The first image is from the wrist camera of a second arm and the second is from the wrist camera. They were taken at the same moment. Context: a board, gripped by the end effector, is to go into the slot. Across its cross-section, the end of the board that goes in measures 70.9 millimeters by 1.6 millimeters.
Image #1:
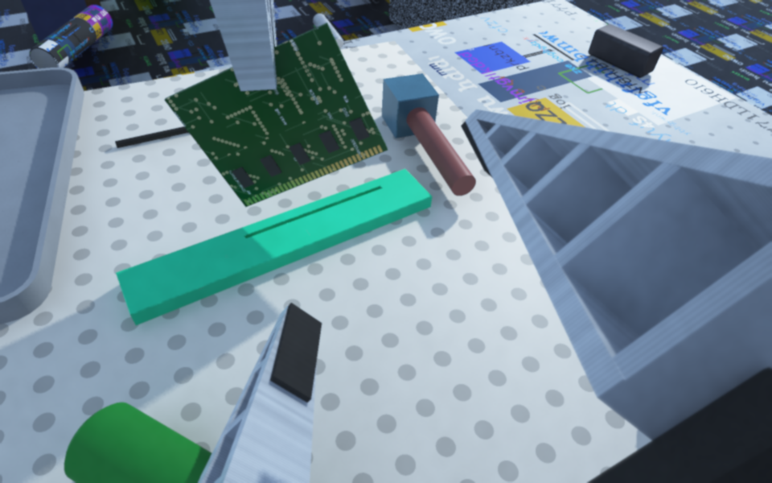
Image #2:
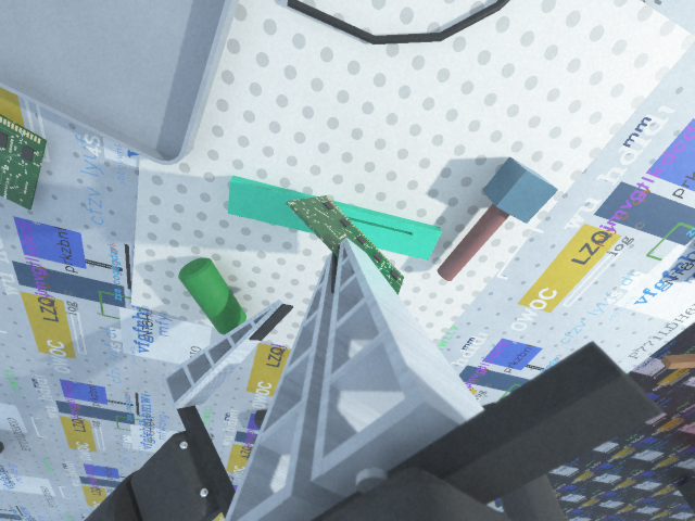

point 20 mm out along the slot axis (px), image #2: (364,237)
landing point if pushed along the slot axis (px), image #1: (316,210)
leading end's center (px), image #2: (364,236)
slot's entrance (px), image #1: (317,210)
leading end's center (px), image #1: (314,178)
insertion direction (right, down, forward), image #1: [-0.05, 0.69, 0.72]
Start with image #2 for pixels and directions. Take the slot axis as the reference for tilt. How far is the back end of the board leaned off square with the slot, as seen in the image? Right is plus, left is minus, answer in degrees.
-12.3°
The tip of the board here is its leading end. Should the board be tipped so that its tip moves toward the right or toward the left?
Its tip should move toward the left.
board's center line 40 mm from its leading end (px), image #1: (268,103)
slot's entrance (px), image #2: (363,222)
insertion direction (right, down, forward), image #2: [0.01, -0.58, 0.82]
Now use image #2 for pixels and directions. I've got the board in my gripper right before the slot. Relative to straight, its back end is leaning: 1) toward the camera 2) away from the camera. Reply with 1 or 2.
1
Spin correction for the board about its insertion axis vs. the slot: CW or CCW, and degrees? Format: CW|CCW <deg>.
CCW 26.5
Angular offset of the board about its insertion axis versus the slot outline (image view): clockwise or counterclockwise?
clockwise
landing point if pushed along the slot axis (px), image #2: (363,222)
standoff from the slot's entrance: 1.92 cm
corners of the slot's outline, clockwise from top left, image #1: (246,234), (378,186), (380,188), (248,237)
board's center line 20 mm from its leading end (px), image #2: (357,242)
